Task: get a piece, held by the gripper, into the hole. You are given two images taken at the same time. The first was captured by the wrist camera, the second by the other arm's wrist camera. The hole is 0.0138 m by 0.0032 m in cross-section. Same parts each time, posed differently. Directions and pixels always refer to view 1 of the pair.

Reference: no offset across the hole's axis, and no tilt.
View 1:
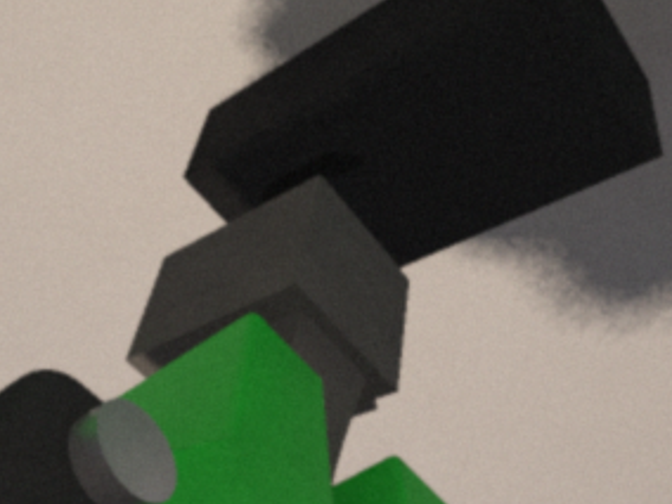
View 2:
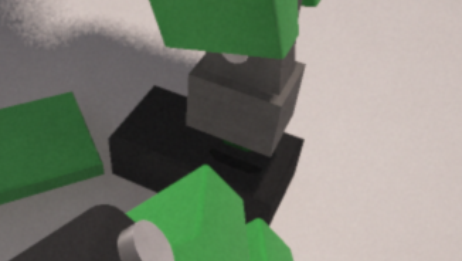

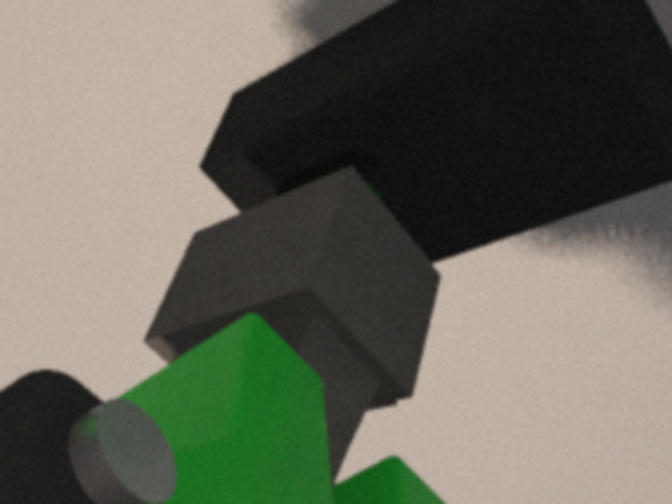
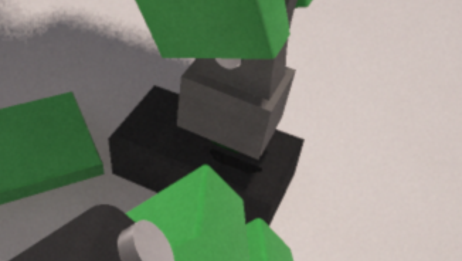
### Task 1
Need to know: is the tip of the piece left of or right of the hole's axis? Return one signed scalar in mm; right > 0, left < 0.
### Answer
+1.8
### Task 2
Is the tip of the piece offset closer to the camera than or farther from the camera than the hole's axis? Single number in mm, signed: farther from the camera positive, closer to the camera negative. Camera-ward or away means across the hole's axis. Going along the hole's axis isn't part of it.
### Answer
-2.0

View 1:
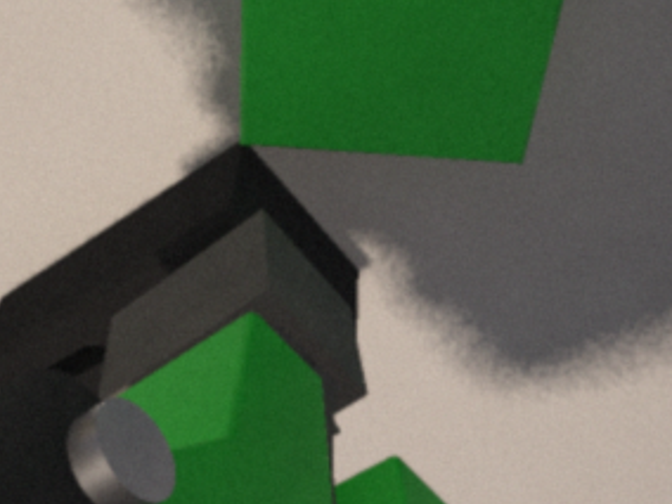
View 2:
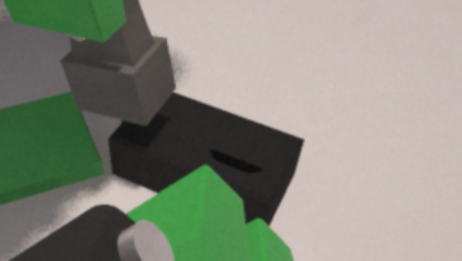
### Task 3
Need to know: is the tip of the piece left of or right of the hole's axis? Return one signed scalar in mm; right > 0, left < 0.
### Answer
+14.6
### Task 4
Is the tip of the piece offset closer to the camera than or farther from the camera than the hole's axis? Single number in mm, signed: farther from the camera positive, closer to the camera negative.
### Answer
-22.8

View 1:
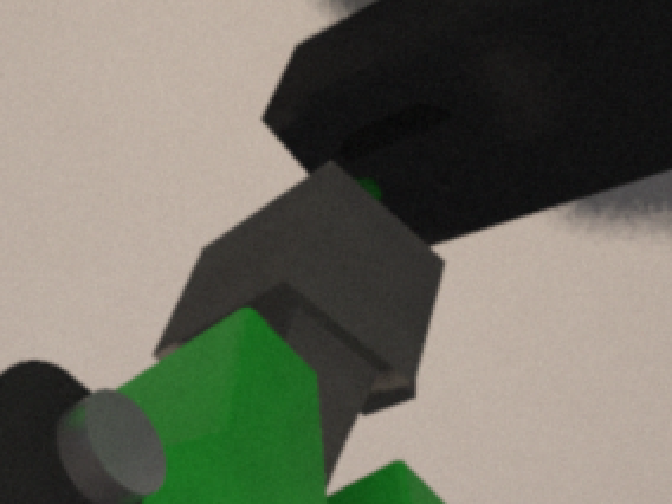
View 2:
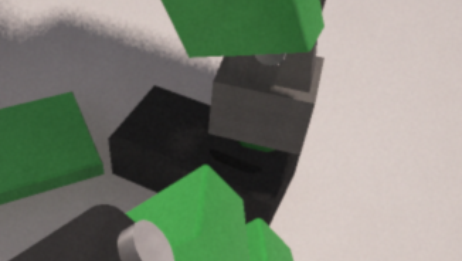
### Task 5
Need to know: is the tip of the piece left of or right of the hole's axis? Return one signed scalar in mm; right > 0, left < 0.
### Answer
-2.6
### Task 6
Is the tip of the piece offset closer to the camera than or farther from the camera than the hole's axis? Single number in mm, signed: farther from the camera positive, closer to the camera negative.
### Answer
+3.6
